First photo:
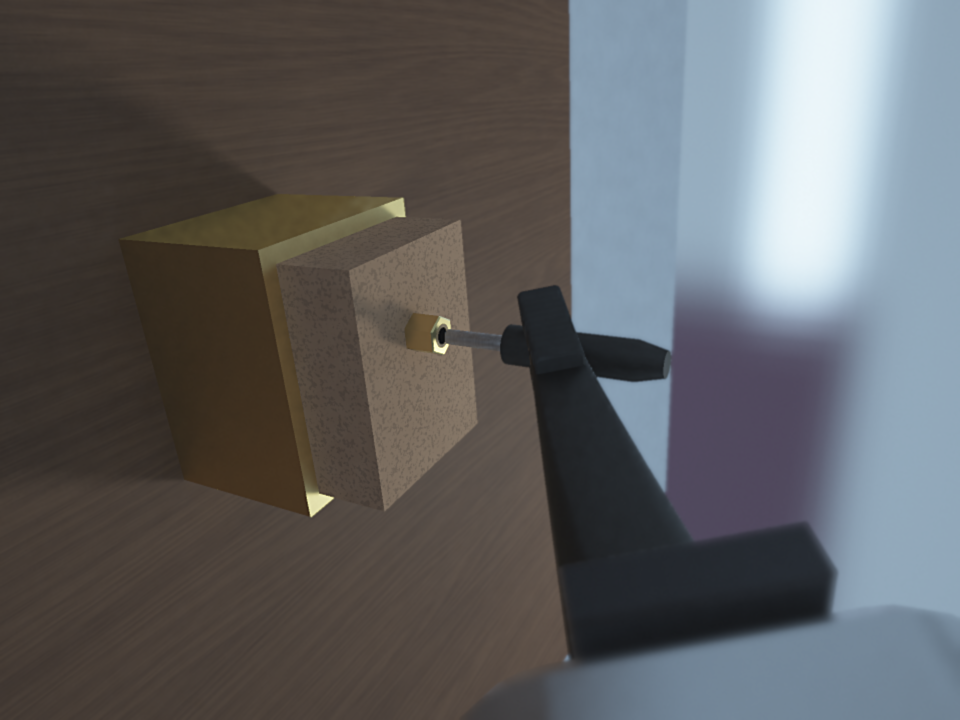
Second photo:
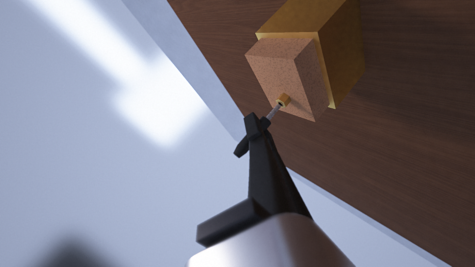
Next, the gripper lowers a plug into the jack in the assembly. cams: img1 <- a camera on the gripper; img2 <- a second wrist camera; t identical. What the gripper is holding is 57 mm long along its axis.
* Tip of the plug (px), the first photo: (446, 336)
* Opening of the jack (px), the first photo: (442, 335)
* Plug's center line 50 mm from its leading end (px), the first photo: (635, 360)
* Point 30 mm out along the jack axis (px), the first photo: (548, 349)
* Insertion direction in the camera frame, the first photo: [-0.88, -0.13, 0.46]
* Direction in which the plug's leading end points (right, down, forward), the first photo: [-0.88, -0.13, 0.46]
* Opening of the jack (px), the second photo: (280, 104)
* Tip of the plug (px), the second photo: (279, 105)
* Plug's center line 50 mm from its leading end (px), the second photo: (242, 148)
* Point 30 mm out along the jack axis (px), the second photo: (258, 129)
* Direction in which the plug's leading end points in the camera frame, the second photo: [0.65, -0.74, 0.20]
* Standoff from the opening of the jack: 1 mm
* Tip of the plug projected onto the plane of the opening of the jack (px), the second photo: (280, 104)
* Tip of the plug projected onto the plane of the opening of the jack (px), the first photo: (442, 335)
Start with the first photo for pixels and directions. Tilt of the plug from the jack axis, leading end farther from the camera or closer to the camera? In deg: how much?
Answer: 0°
